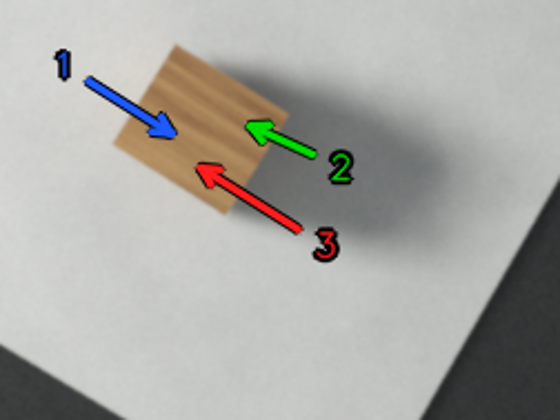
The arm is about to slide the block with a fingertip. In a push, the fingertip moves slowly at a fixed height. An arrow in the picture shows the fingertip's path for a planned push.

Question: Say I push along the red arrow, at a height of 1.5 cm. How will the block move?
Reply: It slides, and turns clockwise by about 30° (seen from above).
